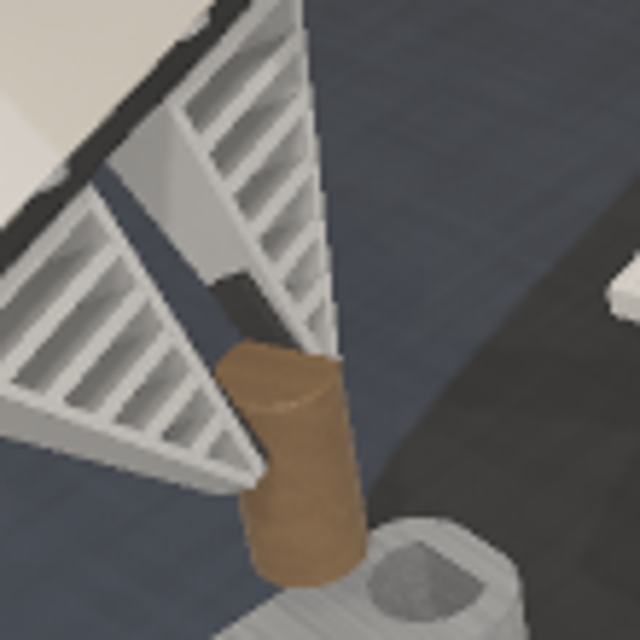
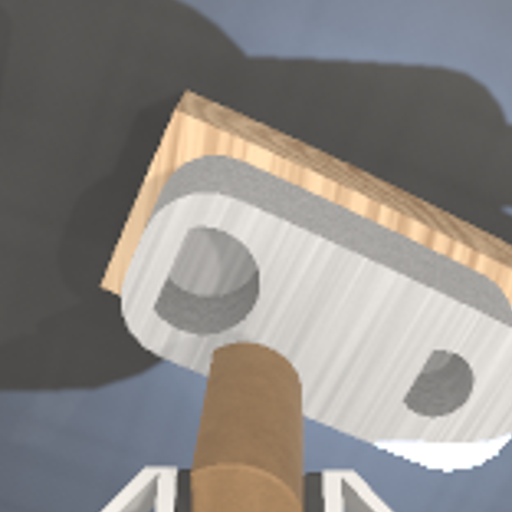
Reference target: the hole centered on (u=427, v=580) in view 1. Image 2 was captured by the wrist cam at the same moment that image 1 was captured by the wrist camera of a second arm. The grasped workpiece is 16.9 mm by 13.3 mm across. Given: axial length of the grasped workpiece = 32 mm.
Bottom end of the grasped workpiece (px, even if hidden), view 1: (310, 550)
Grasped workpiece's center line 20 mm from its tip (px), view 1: (289, 440)
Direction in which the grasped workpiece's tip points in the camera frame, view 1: [0.07, 0.71, 0.70]
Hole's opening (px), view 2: (202, 282)
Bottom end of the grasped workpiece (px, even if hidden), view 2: (245, 392)
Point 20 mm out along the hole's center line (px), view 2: (190, 341)
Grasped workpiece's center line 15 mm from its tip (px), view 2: (240, 447)
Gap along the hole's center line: 0.0081 m
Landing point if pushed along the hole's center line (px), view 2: (247, 366)
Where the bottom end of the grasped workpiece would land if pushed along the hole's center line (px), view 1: (319, 591)
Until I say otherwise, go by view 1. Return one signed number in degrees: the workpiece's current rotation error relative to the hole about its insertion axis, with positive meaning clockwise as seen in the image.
-24
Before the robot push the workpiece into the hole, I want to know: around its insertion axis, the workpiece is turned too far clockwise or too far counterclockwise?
Too far counterclockwise
